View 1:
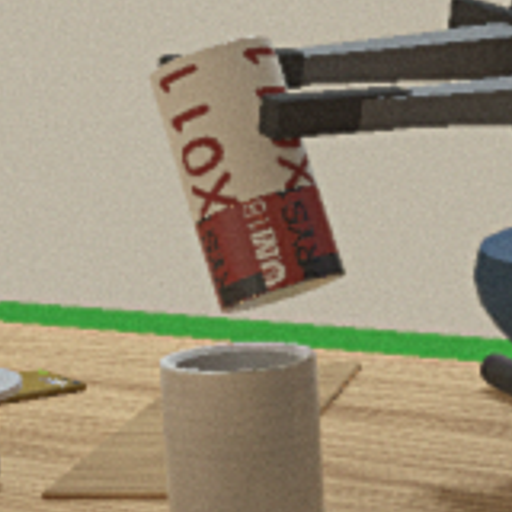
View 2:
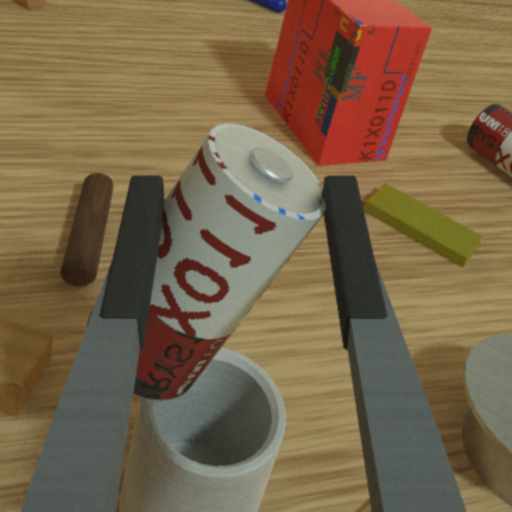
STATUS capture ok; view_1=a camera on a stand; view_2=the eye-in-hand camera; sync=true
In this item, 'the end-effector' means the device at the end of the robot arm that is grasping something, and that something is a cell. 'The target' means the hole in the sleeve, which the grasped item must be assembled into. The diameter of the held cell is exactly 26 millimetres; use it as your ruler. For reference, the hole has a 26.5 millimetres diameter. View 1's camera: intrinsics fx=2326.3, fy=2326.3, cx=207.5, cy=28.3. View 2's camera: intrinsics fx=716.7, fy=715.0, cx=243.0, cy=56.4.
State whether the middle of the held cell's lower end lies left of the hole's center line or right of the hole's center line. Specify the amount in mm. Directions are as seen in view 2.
17.7 mm left

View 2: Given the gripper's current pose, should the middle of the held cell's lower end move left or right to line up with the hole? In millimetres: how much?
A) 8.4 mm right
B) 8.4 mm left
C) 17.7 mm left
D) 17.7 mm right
D

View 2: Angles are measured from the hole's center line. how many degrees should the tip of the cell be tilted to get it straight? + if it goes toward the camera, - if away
-6°

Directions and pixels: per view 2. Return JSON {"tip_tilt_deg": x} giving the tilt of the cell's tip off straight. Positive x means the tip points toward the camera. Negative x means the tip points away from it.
{"tip_tilt_deg": 6}

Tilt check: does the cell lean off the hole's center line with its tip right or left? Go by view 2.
Left

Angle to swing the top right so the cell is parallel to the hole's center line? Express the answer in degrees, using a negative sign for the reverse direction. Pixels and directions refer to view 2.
-19
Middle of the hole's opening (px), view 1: (237, 356)
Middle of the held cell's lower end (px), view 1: (283, 294)
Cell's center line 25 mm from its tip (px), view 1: (246, 175)
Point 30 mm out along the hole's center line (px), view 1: (229, 211)
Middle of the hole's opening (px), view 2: (214, 404)
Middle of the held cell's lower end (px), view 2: (142, 345)
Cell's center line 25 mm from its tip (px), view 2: (202, 261)
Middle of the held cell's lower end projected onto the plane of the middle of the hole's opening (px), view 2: (133, 392)
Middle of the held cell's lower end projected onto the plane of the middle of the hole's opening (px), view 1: (288, 367)

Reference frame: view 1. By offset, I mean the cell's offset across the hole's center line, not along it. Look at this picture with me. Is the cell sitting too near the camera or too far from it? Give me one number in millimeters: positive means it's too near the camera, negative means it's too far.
+14.7 mm

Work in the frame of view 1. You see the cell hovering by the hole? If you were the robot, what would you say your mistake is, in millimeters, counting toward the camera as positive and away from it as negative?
+14.7 mm
